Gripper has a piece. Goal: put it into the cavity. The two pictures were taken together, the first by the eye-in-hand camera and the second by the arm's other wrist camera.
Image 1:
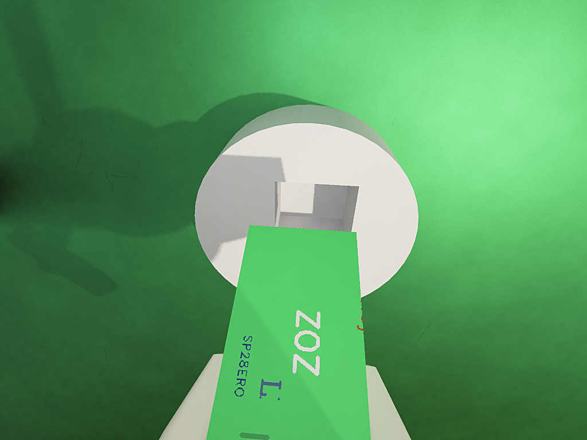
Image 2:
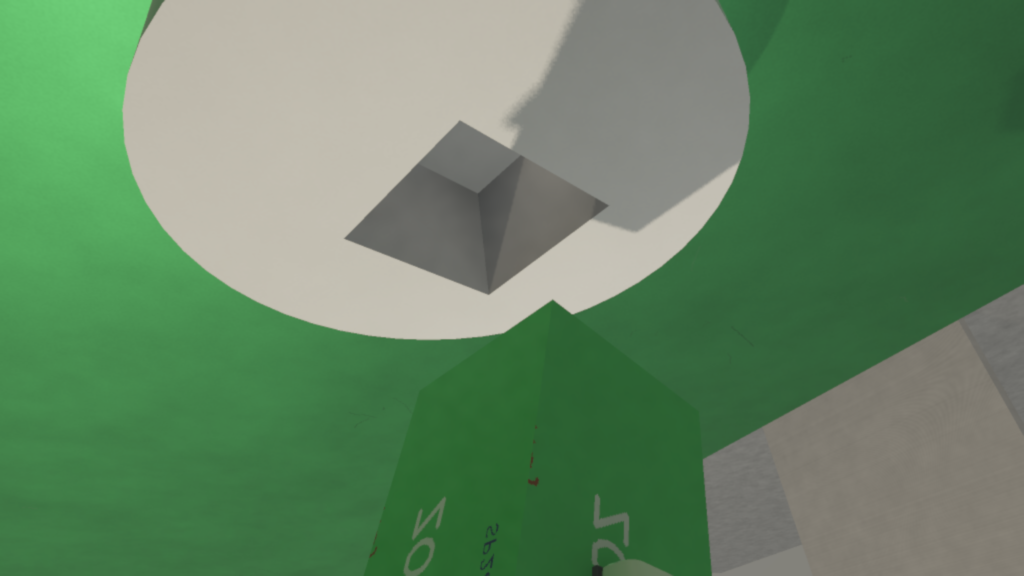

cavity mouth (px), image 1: [313, 219]

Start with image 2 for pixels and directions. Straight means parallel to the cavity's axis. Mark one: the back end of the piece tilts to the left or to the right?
left
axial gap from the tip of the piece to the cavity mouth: 45.8 mm
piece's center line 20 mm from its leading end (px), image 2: [545, 489]
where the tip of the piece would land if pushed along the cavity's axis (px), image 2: [527, 224]
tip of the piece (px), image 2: [555, 400]
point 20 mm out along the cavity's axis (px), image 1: [313, 240]

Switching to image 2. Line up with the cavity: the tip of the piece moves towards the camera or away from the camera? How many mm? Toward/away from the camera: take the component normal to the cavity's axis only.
3.1 mm towards

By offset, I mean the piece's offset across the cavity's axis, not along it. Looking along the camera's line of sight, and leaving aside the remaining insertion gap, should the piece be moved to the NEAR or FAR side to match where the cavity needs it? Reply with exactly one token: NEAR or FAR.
NEAR
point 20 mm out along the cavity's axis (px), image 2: [484, 292]
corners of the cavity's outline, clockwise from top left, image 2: [459, 120], [609, 205], [488, 295], [343, 238]

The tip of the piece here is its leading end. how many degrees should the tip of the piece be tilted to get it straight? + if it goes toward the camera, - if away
+14°
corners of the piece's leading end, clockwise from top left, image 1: [249, 224], [356, 231], [341, 280], [257, 274]
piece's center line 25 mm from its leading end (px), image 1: [296, 314]
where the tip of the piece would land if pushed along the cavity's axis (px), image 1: [303, 202]
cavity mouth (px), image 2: [476, 222]
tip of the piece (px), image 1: [300, 256]

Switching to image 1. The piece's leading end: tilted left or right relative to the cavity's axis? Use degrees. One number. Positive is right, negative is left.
+1

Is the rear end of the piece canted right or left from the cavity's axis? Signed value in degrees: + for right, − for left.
-1
